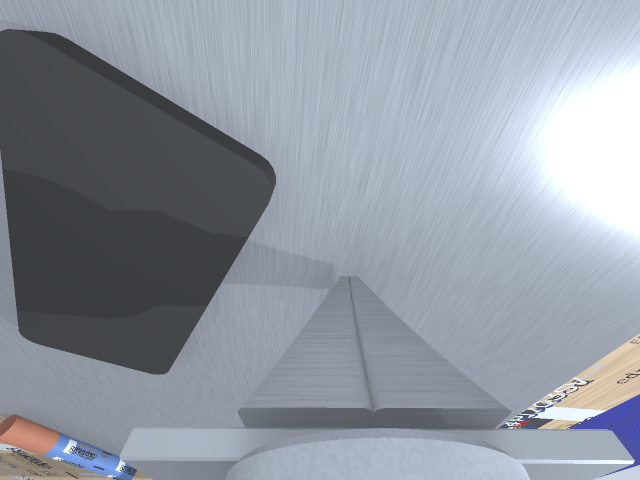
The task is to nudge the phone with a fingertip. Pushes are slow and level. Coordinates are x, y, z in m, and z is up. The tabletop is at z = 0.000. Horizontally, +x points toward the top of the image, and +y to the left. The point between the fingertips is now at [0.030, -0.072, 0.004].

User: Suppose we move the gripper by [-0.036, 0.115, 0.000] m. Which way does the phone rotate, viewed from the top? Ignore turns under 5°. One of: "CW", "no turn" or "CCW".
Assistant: CW
